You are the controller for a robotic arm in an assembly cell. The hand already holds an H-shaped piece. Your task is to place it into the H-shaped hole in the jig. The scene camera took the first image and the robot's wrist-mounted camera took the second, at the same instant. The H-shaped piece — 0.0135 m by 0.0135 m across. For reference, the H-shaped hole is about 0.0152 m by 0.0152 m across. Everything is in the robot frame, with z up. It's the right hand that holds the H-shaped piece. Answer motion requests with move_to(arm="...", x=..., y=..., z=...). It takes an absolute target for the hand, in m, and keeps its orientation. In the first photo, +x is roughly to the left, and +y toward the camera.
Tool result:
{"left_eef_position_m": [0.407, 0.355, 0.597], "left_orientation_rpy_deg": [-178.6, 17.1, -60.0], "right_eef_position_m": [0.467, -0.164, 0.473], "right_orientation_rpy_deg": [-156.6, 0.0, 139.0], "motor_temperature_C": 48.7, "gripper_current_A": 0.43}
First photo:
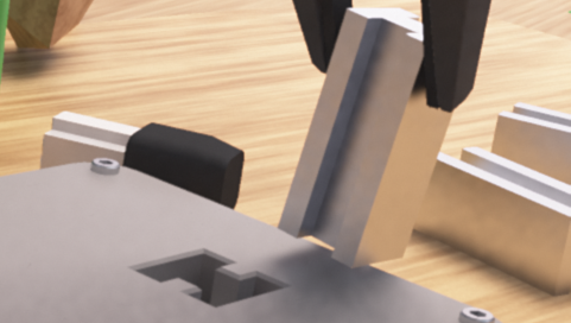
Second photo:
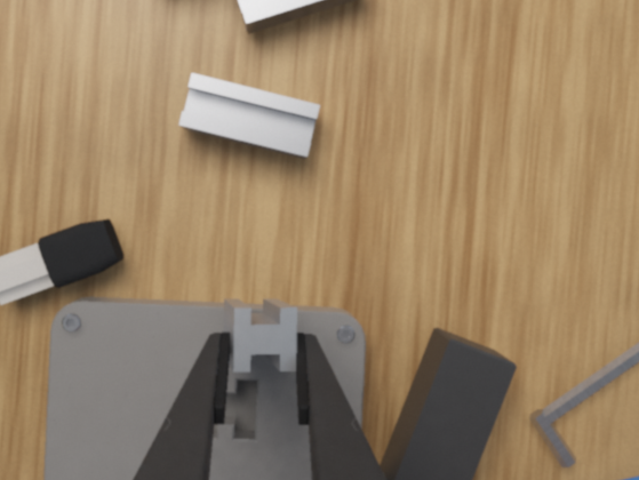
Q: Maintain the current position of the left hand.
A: move_to(arm="left", x=0.407, y=0.355, z=0.597)

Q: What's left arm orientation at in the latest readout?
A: [-178.6, 17.1, -60.0]

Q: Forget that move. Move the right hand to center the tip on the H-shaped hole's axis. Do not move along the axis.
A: move_to(arm="right", x=0.486, y=-0.151, z=0.473)
